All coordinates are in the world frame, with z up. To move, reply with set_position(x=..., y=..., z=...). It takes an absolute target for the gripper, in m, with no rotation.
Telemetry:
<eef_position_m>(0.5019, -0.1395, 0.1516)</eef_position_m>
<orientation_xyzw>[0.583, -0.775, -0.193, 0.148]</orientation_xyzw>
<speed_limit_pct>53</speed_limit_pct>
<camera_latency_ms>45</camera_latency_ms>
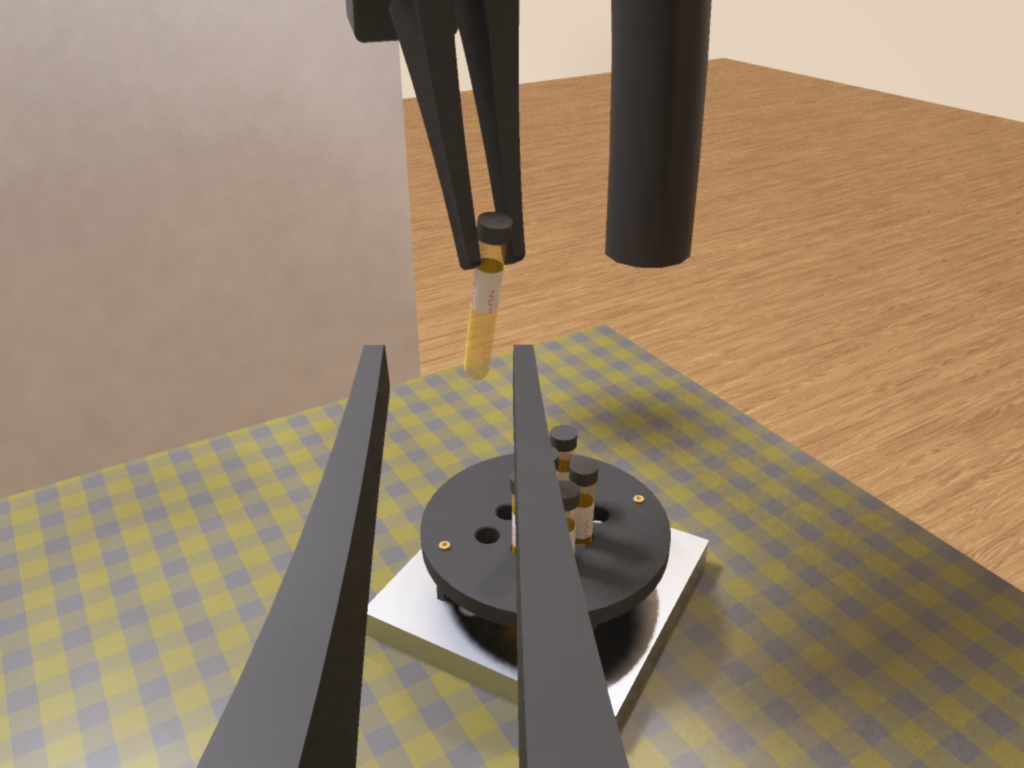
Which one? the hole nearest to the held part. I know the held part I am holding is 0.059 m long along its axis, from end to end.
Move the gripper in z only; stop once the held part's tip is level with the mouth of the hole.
set_position(x=0.5019, y=-0.1395, z=0.0820)
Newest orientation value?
[0.583, -0.775, -0.193, 0.148]
